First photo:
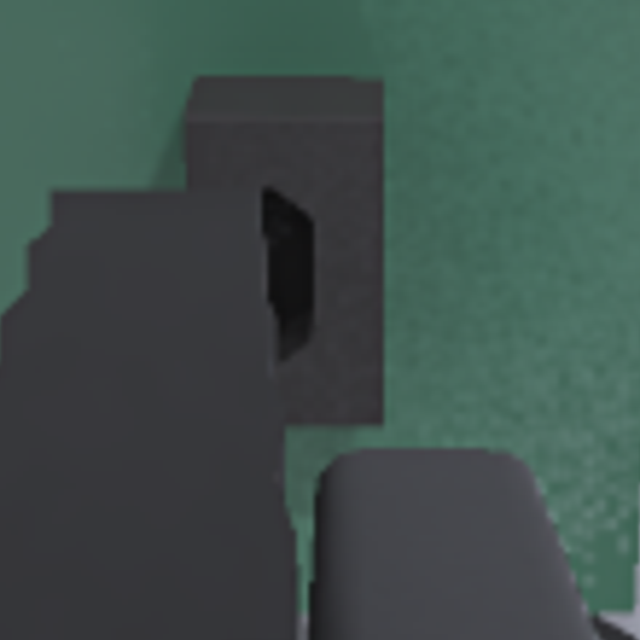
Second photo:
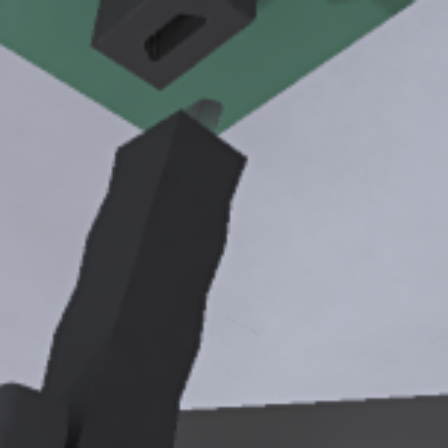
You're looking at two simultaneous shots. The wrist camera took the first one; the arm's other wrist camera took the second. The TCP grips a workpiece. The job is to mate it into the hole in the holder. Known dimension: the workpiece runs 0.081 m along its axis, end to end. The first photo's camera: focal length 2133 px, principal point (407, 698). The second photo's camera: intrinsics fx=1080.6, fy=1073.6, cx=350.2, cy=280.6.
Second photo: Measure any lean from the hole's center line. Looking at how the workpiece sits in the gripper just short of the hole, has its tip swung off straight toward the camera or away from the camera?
Its tip has swung 3° toward the camera.
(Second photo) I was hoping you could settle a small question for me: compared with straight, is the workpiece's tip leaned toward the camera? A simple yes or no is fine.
Yes
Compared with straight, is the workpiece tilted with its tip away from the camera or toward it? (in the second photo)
It's tilted with its tip toward the camera.
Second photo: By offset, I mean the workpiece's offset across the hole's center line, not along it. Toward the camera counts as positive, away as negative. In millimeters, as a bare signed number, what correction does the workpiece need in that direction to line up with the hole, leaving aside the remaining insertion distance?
6.3
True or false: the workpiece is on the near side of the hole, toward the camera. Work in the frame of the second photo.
False
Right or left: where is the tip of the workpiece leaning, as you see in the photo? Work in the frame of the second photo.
right
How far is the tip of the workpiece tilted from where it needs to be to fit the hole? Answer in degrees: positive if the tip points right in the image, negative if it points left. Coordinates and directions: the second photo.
+7°
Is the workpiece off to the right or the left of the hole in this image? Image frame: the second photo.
The right
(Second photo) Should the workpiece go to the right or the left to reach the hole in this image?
The left
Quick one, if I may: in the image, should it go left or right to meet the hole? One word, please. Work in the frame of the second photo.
left
